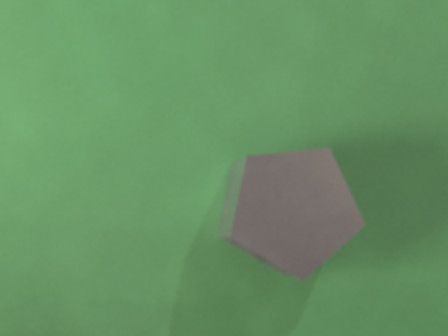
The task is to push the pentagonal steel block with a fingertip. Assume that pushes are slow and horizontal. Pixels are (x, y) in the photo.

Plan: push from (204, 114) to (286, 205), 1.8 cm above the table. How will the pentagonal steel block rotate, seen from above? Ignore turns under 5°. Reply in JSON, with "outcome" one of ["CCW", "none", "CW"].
{"outcome": "none"}
